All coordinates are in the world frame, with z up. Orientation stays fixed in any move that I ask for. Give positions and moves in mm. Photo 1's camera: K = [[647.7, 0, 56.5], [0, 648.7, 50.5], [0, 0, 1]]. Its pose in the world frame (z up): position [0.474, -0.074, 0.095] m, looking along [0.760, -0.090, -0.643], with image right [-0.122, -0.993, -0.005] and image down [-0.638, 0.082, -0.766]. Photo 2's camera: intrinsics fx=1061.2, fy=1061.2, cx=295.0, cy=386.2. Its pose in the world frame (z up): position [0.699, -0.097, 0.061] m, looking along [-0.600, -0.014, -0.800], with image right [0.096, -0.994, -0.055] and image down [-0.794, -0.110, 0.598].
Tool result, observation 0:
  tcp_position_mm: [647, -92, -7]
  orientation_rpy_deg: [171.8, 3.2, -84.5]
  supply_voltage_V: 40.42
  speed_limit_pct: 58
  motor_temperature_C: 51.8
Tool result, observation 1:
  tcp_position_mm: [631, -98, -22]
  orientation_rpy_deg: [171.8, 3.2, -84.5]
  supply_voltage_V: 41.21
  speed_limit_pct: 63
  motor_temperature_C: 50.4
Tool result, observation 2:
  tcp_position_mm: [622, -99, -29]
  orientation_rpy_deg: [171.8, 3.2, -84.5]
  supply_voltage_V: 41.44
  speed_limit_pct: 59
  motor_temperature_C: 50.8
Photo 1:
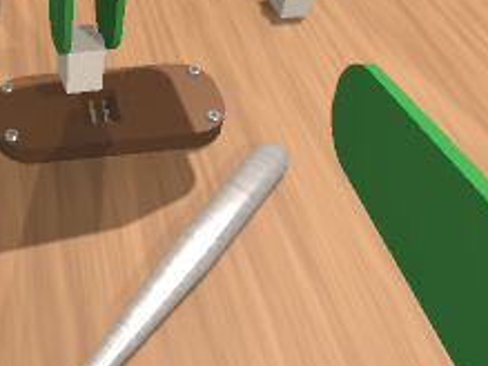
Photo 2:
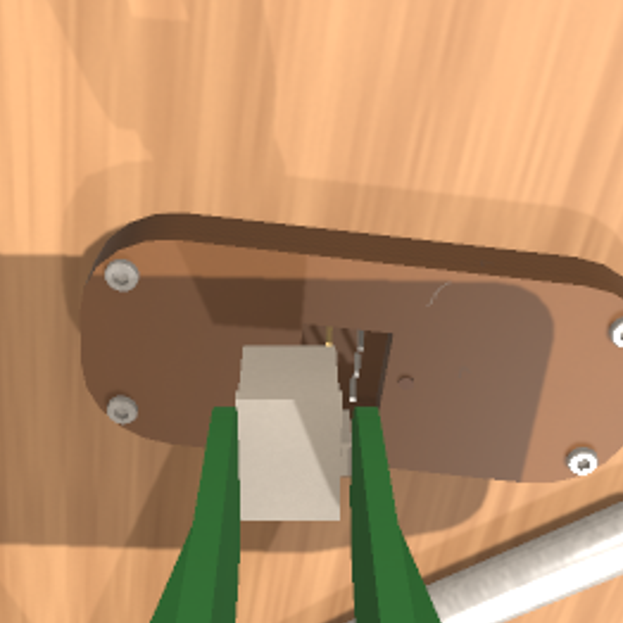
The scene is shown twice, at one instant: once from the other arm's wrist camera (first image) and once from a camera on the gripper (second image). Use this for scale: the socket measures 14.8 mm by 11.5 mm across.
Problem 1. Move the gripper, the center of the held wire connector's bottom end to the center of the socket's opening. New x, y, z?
[619, -105, -39]
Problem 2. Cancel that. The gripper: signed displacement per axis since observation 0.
[-25, -7, -22]
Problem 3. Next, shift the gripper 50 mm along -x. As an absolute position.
[572, -99, -29]
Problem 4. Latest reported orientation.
[171.8, 3.2, -84.5]
